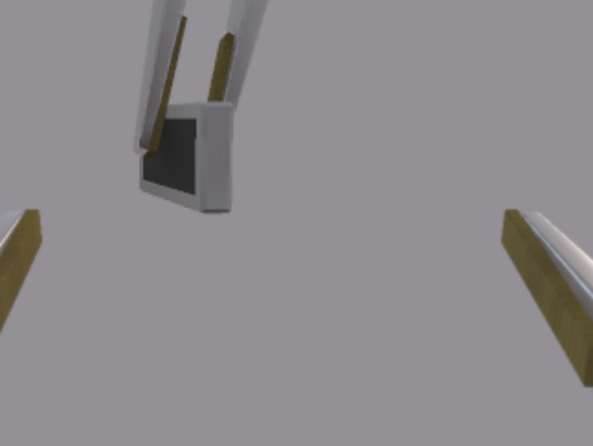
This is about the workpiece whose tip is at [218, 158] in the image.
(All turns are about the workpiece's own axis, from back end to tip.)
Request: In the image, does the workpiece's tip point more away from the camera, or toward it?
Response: Toward
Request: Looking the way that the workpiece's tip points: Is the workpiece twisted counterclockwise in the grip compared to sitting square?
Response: No
